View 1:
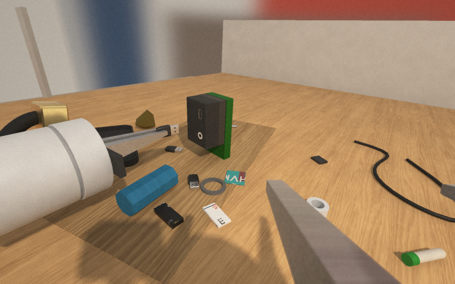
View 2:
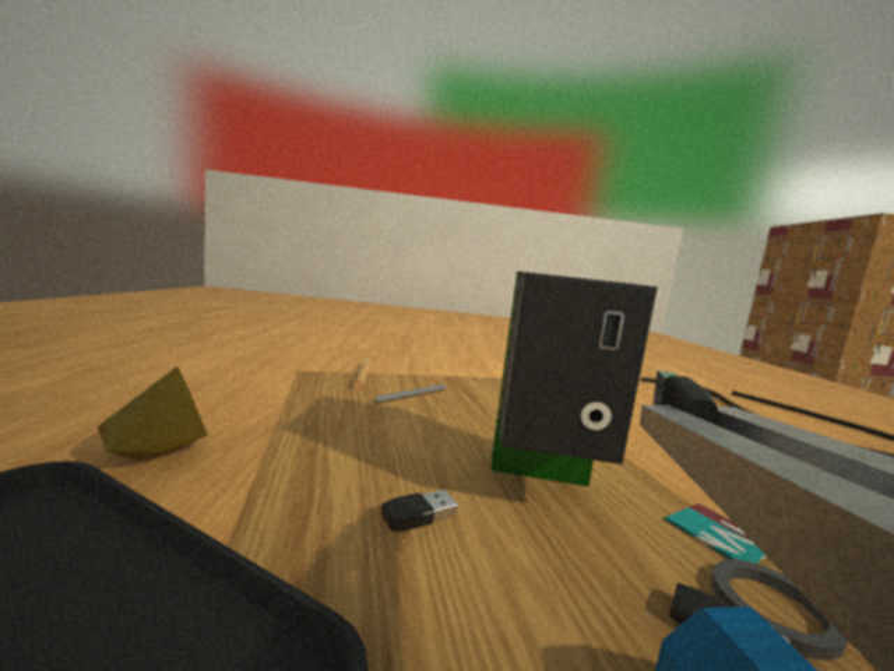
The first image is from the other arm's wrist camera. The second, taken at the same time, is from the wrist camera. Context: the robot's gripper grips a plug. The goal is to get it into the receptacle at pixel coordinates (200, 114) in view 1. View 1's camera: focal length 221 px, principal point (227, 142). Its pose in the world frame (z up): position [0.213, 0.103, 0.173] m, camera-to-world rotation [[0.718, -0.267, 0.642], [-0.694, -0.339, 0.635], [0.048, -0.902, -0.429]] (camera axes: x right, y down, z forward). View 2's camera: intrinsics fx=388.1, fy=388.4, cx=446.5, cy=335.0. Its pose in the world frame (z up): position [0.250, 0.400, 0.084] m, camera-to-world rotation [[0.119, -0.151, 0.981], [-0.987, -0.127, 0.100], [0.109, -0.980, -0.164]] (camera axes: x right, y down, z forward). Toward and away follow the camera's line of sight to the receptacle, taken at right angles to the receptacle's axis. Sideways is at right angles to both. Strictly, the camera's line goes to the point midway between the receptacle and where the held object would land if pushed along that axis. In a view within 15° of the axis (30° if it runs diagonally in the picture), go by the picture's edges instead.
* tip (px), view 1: (178, 128)
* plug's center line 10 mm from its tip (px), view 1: (171, 129)
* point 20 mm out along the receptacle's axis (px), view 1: (188, 116)
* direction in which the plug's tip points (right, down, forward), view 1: [0.82, -0.22, 0.54]
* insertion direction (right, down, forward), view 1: [0.72, -0.27, 0.64]
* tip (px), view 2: (662, 391)
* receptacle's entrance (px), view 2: (611, 330)
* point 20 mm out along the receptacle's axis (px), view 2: (629, 338)
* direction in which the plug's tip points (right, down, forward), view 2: [0.27, -0.14, 0.95]
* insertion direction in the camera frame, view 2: [0.12, -0.15, 0.98]
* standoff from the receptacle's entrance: 4.07 cm
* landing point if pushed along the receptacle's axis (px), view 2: (617, 360)
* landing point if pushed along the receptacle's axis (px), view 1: (201, 122)
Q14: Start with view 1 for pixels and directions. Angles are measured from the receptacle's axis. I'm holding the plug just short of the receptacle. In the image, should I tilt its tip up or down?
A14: Up
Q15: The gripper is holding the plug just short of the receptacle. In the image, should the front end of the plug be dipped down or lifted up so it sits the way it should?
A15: up
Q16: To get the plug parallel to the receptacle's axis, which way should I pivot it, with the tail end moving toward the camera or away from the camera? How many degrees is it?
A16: 8 degrees toward
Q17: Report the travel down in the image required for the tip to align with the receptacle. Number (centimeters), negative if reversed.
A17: -1.22
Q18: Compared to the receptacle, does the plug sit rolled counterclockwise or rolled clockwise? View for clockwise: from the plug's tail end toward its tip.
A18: counterclockwise
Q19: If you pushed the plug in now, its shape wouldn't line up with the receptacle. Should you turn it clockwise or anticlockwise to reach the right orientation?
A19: Turn it clockwise.
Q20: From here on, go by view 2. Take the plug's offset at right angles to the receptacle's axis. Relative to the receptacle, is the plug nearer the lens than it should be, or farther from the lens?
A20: Farther
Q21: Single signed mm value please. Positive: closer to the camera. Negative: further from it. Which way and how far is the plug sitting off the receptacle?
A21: -8.5
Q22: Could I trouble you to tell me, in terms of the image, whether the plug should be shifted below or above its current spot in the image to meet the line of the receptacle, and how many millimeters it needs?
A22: Above, 8.7 mm
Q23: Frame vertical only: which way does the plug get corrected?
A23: Toward the top
